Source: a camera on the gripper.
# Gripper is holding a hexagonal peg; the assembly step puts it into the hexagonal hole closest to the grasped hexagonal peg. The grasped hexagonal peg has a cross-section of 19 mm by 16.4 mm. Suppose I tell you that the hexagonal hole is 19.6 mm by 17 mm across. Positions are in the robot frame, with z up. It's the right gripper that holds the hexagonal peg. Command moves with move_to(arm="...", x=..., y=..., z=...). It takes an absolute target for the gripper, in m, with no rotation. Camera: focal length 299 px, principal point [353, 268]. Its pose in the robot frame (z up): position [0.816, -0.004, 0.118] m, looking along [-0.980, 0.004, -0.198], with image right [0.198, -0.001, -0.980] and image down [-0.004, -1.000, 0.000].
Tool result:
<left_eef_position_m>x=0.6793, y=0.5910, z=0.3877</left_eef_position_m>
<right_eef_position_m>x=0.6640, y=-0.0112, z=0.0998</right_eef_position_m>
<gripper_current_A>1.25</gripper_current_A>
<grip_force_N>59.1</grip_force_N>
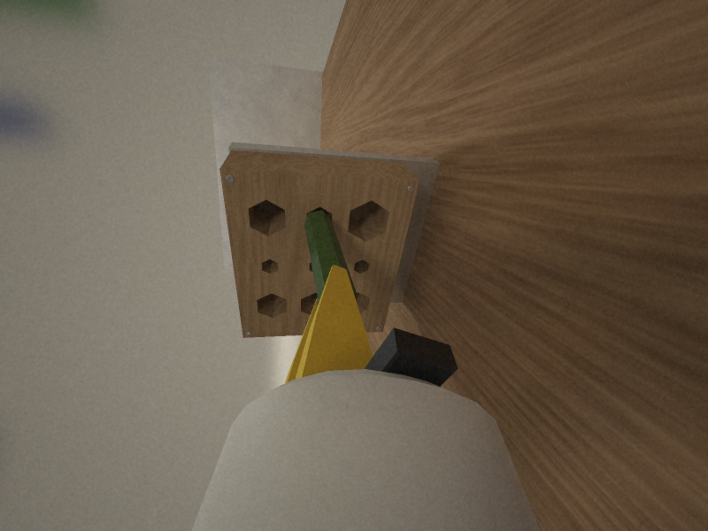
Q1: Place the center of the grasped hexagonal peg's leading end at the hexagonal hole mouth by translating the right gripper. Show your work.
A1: Now at x=0.6640, y=-0.0112, z=0.0998
Move by x=-0.0017, y=0.0011, z=-0.0017
x: 0.6640 - 0.0017 = 0.6623
y: -0.0112 + 0.0011 = -0.0101
z: 0.0998 - 0.0017 = 0.0981
Answer: move_to(arm="right", x=0.6623, y=-0.0101, z=0.0981)
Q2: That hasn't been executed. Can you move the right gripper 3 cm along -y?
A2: move_to(arm="right", x=0.6640, y=-0.0412, z=0.0998)
